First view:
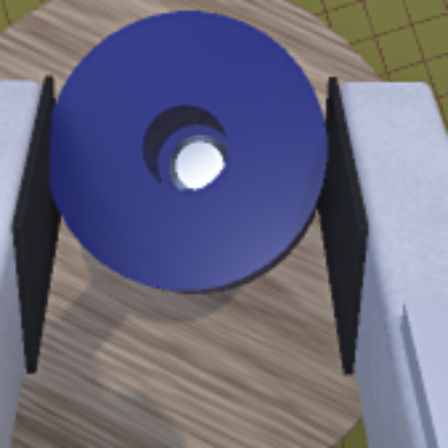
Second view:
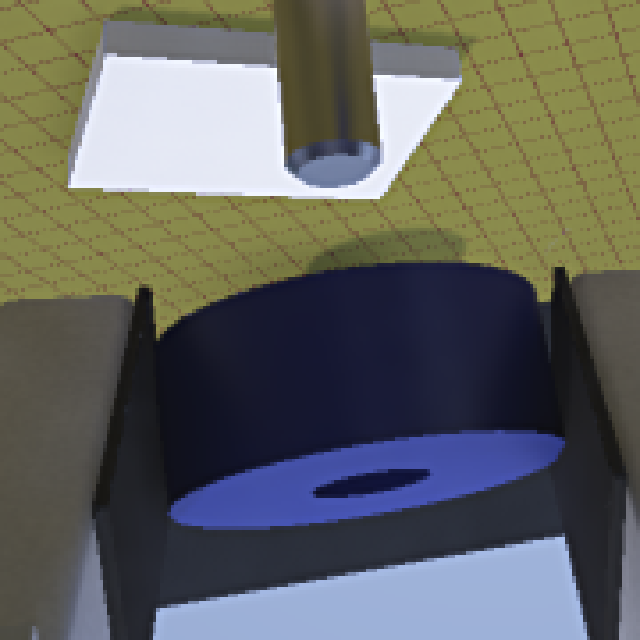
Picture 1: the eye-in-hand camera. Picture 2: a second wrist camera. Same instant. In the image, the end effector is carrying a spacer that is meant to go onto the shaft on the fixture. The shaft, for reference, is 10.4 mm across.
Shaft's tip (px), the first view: (199,165)
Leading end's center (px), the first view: (196,163)
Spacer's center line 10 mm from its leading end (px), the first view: (189,153)
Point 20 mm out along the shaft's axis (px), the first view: (193,156)
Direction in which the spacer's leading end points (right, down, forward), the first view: [0.11, 0.21, 0.97]
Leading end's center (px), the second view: (347,326)
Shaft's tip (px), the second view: (335,172)
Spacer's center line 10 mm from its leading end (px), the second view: (362,422)
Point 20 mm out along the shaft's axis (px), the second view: (352,349)
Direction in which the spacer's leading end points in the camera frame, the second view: [-0.18, -0.93, 0.33]
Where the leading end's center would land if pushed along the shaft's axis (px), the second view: (332,168)
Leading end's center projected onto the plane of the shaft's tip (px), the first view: (201,171)
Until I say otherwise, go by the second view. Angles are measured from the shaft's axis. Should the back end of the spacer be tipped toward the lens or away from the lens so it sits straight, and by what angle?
Toward the lens, 4°
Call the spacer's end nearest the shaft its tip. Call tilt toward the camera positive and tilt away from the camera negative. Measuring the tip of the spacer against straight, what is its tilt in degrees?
+4°
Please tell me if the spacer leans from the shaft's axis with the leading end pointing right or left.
Left
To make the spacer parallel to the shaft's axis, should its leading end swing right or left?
Right
